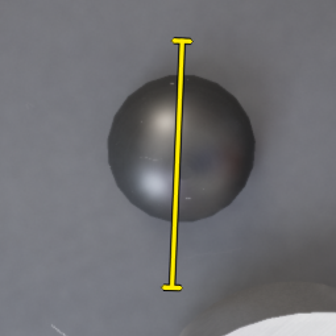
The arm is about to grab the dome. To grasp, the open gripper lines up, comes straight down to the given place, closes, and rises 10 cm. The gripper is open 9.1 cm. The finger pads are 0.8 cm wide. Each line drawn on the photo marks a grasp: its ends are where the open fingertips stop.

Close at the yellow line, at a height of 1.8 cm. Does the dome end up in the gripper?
No.
